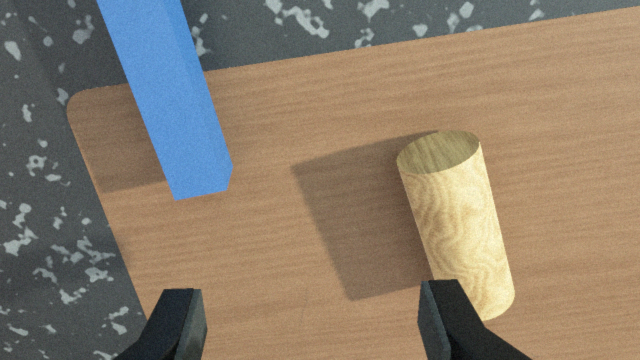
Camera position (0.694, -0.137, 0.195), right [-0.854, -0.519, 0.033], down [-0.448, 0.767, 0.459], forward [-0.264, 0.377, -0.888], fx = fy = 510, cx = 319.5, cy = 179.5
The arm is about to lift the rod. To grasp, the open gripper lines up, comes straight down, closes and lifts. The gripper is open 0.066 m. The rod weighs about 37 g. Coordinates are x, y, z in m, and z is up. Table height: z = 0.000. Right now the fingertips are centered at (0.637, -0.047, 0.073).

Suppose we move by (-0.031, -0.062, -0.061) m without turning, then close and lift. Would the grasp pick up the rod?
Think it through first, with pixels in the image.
Open fingertips: (376, 122) and (546, 118)
Their height above the table: 0.012 m
Way in: clear.
The fingers overlap it by 0.018 m from their tips.
They only catch its edge, so the first finger pushes it aside.
Answer: No.

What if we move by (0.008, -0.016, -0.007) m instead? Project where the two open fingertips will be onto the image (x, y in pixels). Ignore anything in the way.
(205, 248) and (422, 241)

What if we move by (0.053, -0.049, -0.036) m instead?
(135, 54) and (351, 49)

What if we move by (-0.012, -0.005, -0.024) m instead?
(254, 265) and (441, 259)

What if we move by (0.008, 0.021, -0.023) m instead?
(168, 295) and (353, 289)

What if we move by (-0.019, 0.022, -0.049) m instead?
(243, 281) and (400, 275)

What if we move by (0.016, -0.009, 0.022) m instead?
(148, 320) and (407, 311)
